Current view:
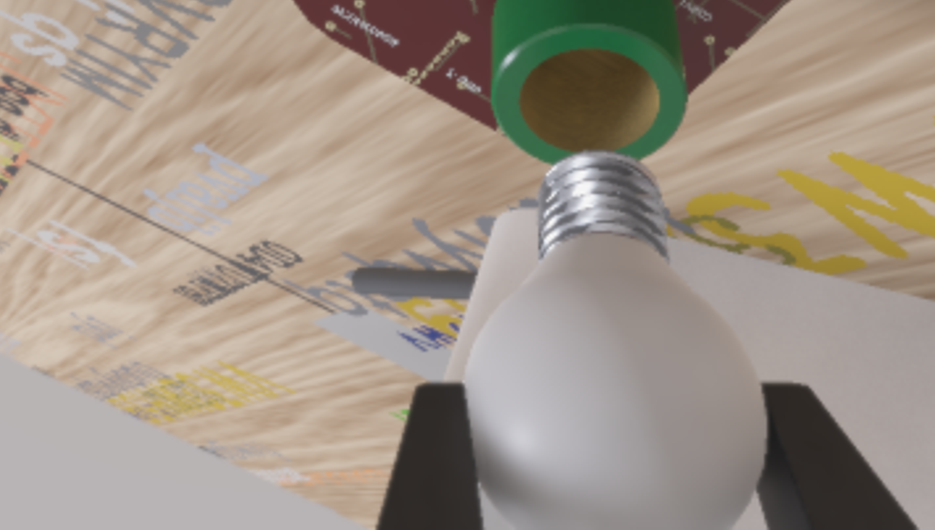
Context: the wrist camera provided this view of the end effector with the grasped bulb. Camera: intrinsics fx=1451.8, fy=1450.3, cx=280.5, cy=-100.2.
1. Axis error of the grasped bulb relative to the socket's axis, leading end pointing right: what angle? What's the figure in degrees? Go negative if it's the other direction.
1
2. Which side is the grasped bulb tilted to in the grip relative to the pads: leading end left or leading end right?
right
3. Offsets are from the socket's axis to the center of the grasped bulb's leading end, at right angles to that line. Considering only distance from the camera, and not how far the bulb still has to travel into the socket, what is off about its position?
It is too far from the camera
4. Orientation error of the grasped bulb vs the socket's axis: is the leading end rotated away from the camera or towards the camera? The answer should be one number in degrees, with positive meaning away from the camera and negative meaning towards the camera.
3
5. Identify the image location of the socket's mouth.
(588, 102)
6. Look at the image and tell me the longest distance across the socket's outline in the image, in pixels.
140 px
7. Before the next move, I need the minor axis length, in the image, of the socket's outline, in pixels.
105 px
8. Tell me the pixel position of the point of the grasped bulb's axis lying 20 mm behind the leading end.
(607, 353)
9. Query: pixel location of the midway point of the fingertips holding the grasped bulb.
(604, 407)
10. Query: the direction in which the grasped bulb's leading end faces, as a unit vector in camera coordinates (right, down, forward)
[0.16, -0.50, 0.85]
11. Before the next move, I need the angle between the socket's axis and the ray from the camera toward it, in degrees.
40 degrees
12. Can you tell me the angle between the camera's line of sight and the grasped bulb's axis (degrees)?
41 degrees
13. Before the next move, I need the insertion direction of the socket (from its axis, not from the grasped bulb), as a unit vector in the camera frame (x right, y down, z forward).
[0.13, -0.54, 0.83]
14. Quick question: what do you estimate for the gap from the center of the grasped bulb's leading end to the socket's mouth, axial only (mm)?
7.5 mm
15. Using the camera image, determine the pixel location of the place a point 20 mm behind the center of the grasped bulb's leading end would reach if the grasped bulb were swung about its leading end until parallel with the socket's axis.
(611, 361)
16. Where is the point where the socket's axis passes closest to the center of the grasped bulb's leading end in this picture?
(591, 154)
